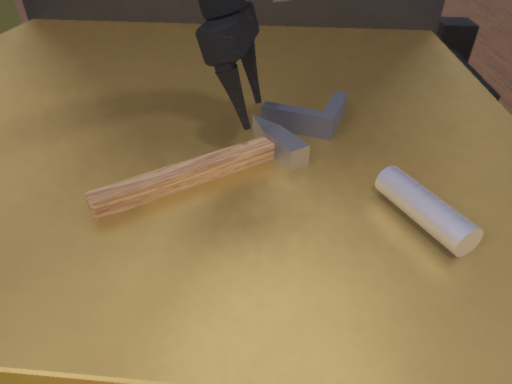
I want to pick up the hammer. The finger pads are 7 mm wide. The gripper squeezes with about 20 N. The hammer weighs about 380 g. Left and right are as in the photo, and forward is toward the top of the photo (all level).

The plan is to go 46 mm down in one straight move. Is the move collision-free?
No
